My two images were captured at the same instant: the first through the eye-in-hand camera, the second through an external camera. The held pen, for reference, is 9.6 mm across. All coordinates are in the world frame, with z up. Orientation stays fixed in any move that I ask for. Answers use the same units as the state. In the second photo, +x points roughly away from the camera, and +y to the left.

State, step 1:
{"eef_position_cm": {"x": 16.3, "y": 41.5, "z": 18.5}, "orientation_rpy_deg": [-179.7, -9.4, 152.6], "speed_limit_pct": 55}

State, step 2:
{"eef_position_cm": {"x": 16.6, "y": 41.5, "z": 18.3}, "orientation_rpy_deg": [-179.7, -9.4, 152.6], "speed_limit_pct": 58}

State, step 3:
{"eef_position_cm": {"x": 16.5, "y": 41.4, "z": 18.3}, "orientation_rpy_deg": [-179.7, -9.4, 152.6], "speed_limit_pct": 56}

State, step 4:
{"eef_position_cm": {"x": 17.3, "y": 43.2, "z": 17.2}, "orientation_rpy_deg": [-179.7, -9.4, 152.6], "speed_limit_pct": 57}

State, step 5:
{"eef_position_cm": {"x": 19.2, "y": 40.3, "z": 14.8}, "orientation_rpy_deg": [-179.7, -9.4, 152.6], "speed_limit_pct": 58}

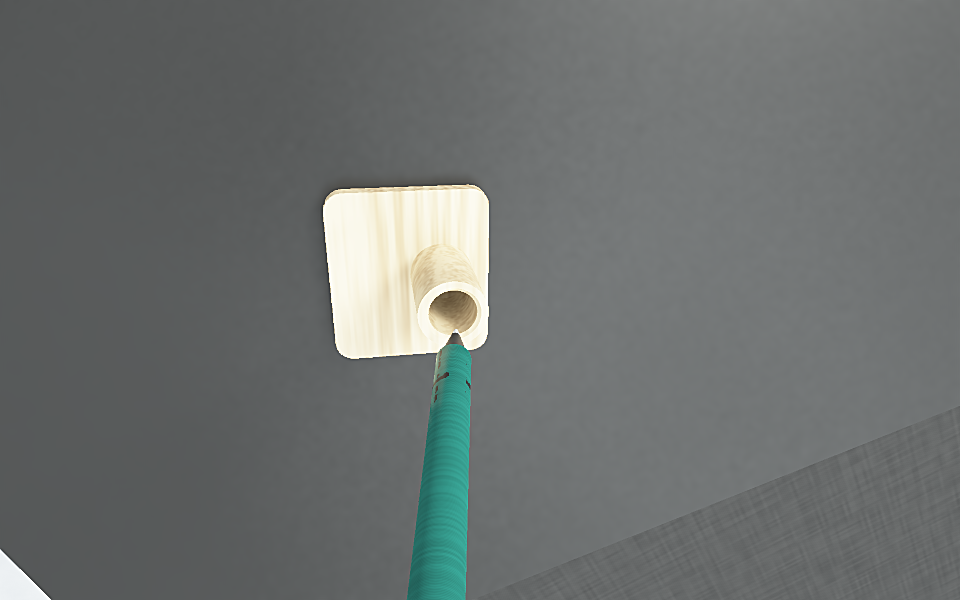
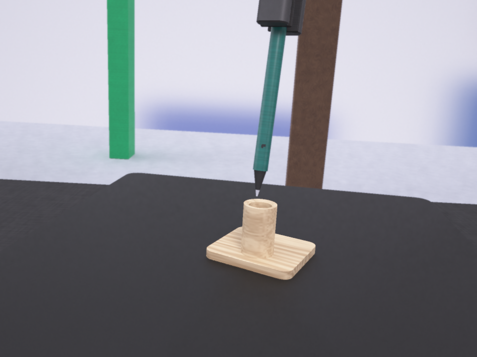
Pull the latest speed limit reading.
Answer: 58%

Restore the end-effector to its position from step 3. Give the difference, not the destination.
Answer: {"x": -2.7, "y": 1.1, "z": 3.5}
